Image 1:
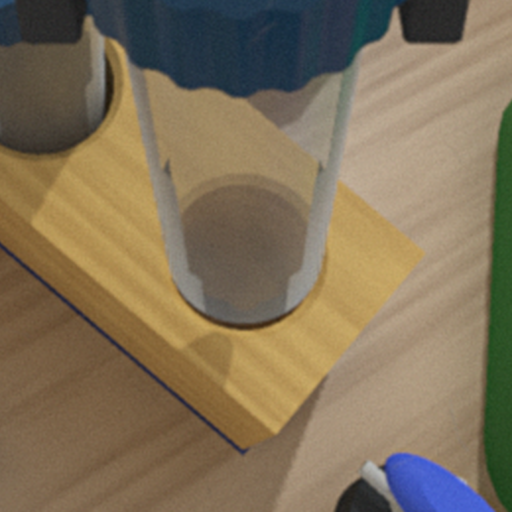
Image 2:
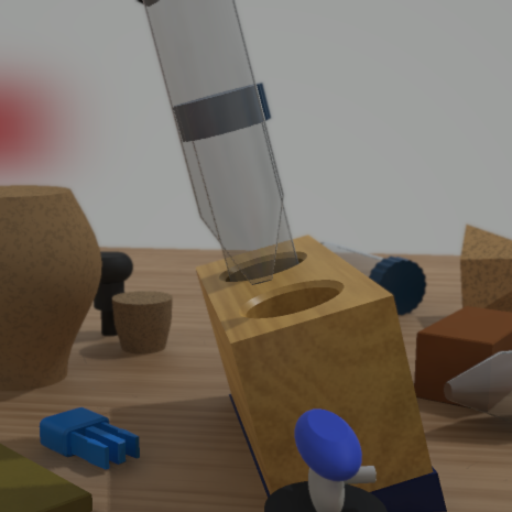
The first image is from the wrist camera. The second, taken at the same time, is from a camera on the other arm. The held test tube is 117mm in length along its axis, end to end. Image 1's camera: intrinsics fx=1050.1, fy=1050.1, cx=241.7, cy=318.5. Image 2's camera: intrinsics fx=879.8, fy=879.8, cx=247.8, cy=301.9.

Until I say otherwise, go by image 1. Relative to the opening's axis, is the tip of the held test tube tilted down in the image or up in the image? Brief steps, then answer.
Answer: Tip at x=245, y=293
50 mm back along its center line: x=244, y=182
If it were straight, that would be at x=285, y=225
The difference has a component of 42.7 px up in the image
At about 6.7 px/mm, that's 42.7 / 6.7 = 6.4 mm
Its tail end leans asin(6.4 / 50) = 7° that way, so its tip points down in the image
Final answer: Down
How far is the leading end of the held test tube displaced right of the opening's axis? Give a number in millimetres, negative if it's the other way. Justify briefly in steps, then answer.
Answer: Tip at x=245, y=293, opening at x=244, y=254
Gap along the axis ≈ 9.1 mm
Pushed straight in, it lands at x=239, y=303
Its miss has a component of 4.4 px left
Scale that way ≈ 4.99 px/mm
Offset = 4.4 / 4.99 = 0.9 mm
Final answer: -0.9
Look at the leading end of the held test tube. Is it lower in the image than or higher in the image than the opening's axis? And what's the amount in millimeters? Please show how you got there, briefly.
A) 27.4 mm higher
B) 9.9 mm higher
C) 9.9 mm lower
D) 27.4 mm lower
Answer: Tip at x=245, y=293, opening at x=244, y=254
Gap along the axis ≈ 9.1 mm
Pushed straight in, it lands at x=239, y=303
Its miss has a component of 48.4 px down in the image
Scale that way ≈ 4.9 px/mm
Offset = 48.4 / 4.9 = 9.9 mm
Final answer: C
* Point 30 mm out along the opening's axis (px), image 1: x=264, y=213
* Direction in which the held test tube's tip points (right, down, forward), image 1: [0.00, 0.30, 0.95]
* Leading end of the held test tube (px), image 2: x=261, y=282
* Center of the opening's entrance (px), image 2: x=290, y=298
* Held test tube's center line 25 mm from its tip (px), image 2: x=241, y=202
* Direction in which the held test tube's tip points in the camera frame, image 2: [0.25, 0.96, 0.09]
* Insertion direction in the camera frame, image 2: [0.25, 0.93, 0.26]
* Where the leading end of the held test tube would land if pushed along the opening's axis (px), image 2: x=269, y=309
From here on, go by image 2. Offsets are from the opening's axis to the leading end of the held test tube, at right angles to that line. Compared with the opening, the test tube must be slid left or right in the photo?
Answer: Right
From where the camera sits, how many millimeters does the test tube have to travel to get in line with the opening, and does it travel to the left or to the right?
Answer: 7.4 mm, to the right
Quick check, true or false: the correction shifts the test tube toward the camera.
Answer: False
